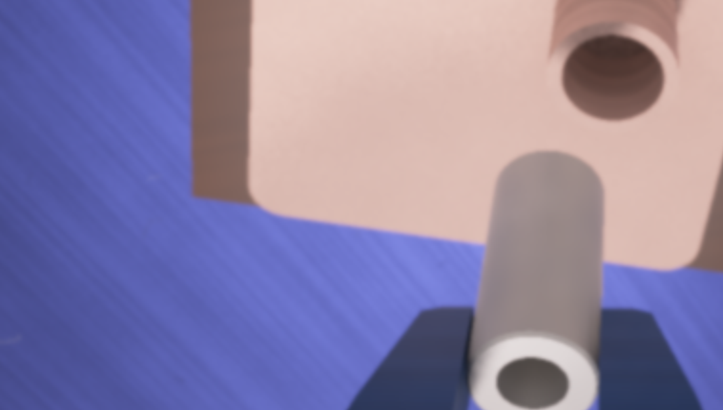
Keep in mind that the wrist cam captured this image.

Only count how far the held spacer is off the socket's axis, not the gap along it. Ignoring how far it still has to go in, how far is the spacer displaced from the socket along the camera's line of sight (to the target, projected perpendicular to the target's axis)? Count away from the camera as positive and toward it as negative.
+3.2 mm
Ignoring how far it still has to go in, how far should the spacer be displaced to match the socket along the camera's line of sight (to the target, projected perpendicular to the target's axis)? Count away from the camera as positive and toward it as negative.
-3.2 mm
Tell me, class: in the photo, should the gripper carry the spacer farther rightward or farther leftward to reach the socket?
It should carry it farther rightward.
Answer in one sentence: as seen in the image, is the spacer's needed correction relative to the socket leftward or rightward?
Its needed correction is rightward.
